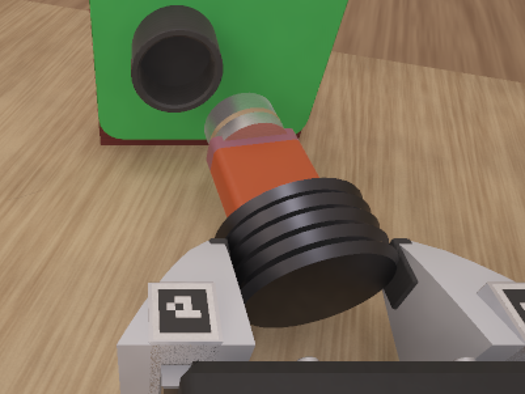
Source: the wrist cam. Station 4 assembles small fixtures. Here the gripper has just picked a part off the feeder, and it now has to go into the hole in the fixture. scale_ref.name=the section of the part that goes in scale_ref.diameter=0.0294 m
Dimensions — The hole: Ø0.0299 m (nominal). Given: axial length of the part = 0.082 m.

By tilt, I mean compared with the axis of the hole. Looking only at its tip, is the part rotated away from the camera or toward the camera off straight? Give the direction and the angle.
Toward the camera, 8°
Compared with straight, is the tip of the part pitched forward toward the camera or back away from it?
The tip is pitched forward toward the camera.
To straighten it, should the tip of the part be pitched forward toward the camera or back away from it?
The tip should be pitched back away from the camera.
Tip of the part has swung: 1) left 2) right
1
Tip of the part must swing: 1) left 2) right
2
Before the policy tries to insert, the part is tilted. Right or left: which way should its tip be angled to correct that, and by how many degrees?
Right, 8 degrees
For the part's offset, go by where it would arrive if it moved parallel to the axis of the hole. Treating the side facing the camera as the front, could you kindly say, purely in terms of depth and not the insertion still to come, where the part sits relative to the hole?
Behind it
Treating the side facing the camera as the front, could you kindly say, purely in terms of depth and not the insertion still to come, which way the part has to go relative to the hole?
Toward the front
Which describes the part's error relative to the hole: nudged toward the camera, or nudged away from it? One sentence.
It's nudged away from the camera.
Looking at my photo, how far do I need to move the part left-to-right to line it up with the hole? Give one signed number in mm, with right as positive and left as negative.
-20.2 mm
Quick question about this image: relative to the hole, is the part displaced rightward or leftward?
It's displaced rightward.
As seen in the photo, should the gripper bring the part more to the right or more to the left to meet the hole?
It should bring it more to the left.
